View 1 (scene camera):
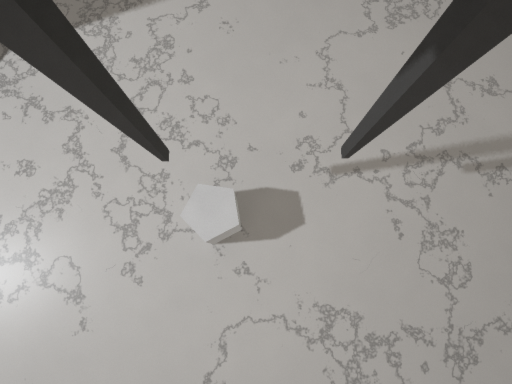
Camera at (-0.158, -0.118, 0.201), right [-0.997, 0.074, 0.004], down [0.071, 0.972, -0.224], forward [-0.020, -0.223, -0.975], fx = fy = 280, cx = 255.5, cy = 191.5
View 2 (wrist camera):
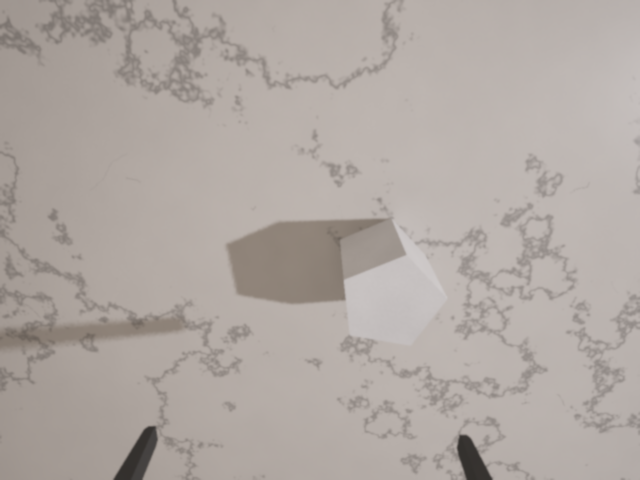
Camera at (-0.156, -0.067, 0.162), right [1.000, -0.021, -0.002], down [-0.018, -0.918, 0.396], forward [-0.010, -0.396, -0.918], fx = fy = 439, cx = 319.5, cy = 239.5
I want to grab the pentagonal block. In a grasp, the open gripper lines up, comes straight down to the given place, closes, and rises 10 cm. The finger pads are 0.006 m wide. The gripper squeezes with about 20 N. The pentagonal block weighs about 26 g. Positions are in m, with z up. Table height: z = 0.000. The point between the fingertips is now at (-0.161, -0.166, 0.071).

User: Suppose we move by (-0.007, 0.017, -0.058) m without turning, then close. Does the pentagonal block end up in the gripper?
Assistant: No

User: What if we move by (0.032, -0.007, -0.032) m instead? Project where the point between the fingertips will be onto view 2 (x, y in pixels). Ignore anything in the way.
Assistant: (401, 377)
